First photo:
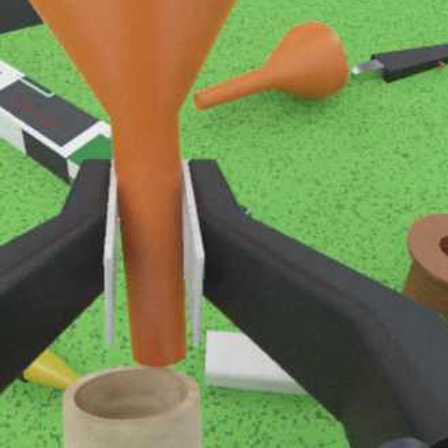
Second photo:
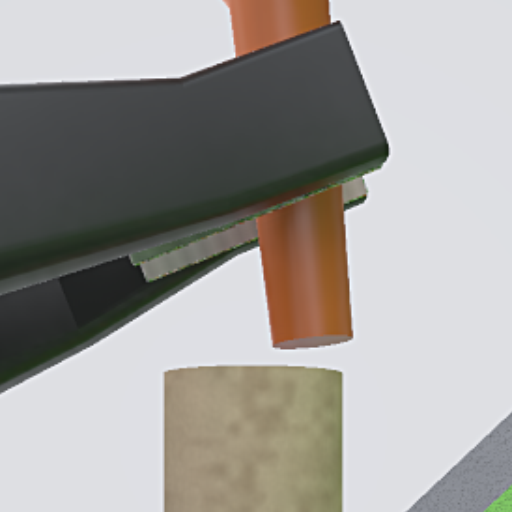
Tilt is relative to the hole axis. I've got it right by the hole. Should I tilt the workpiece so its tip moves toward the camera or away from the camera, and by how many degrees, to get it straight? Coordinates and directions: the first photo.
Tip toward the camera, 6°

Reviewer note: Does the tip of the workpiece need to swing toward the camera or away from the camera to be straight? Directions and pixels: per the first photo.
The tip needs to swing 6° toward the camera.

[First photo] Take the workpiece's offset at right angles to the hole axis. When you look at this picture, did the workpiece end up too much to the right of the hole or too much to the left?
right

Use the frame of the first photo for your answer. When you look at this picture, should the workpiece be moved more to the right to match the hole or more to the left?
left

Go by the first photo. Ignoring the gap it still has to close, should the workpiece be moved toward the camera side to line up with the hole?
Yes

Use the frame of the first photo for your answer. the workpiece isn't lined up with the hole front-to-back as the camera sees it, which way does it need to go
forward, toward the camera

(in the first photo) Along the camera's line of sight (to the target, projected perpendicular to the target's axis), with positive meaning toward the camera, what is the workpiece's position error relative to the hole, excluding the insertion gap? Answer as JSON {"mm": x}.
{"mm": -6.6}
